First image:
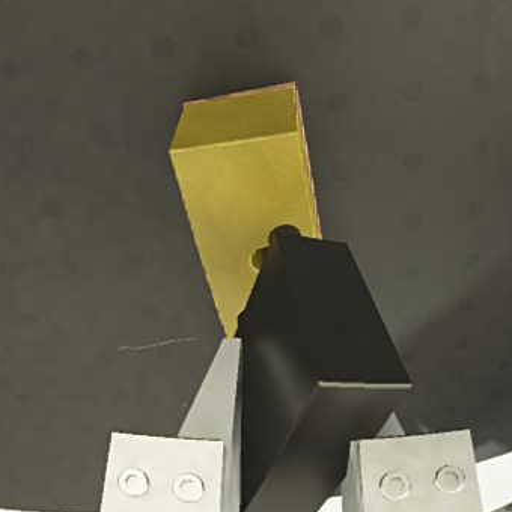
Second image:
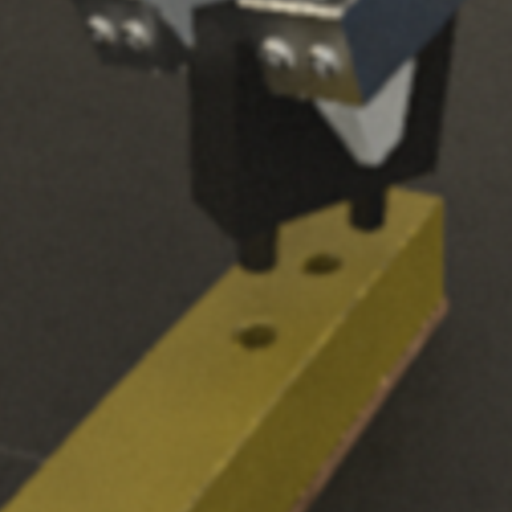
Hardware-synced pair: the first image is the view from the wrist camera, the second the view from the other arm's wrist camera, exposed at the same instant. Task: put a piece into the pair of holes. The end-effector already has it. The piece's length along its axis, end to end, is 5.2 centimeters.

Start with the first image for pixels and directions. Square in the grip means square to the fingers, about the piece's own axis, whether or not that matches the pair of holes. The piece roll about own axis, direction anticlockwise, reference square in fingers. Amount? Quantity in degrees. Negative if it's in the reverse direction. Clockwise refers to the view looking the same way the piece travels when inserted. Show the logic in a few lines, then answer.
Across its tip, its midline runs from (252, 276) to (282, 281)
Square in the fingers, that would run from (251, 280) to (283, 277)
So it's rolled about 19° clockwise
=> -19
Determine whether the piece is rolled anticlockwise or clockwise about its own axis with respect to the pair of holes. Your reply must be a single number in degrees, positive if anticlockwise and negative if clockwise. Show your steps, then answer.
Across its tip, its midline runs from (252, 276) to (282, 281)
Matched to the pair of holes, that would run from (251, 282) to (282, 275)
So it's rolled about 28° clockwise
=> -28
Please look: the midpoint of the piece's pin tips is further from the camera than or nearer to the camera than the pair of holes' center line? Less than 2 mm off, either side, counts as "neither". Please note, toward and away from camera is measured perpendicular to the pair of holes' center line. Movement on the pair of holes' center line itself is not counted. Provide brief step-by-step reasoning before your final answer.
The first image: tip at (267, 279), pair of holes at (276, 298)
The second image: tip at (313, 243), pair of holes at (289, 296)
Let g be the gap along the axis, d the offset away from the first image's camera, and s the offset to the right in the first image
s ≈ -2.3 mm
In the first image it looks -4.7 mm out along the axis: 0.68 g + 0.73 d + 0.01 s = -4.7
In the second image it looks 9.7 mm out along the axis: 0.83 g - 0.41 d - 0.37 s = 9.7
Solving: g = 5.1 mm, d = -11.2 mm
=> Nearer
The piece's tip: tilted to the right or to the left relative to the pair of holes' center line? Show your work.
Tip at (267, 279)
50 mm back along its center line: (313, 459)
If it were straight, that would be at (268, 463)
The difference has a component of 44.5 px to the right
At about 6.02 px/mm, that's 44.5 / 6.02 = 7.4 mm
Its rear end leans asin(7.4 / 50) = 9° that way, so its tip points to the left
=> Left
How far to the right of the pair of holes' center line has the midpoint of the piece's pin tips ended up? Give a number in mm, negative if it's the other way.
-2.3
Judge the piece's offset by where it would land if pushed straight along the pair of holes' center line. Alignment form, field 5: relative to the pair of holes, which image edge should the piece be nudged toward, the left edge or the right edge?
Right edge
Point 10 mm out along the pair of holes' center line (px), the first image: (277, 326)
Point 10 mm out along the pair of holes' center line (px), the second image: (284, 251)
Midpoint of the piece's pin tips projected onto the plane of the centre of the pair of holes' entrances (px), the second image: (315, 265)
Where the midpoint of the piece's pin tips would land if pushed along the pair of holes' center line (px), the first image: (267, 265)
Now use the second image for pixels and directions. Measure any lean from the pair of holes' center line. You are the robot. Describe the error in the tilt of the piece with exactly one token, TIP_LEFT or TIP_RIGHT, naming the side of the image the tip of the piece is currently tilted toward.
TIP_LEFT
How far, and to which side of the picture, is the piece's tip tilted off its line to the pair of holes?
7° to the left
